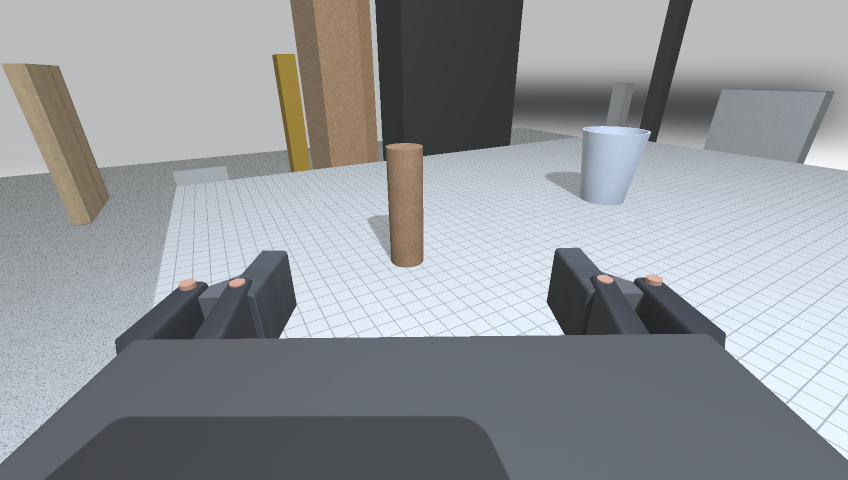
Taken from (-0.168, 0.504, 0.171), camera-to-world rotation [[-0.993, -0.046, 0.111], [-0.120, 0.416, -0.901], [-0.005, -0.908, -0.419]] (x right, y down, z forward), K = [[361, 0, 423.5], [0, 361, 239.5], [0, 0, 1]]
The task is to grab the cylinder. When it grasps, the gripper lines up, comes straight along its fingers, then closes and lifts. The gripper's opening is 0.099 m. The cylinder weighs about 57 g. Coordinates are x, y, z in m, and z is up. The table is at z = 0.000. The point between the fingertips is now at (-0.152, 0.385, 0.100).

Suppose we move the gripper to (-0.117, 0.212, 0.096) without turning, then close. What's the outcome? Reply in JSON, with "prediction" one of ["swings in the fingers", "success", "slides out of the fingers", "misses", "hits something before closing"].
{"prediction": "misses"}

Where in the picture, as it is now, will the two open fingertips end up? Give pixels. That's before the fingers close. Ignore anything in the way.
(346, 173) and (465, 172)

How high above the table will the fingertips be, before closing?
0.096 m
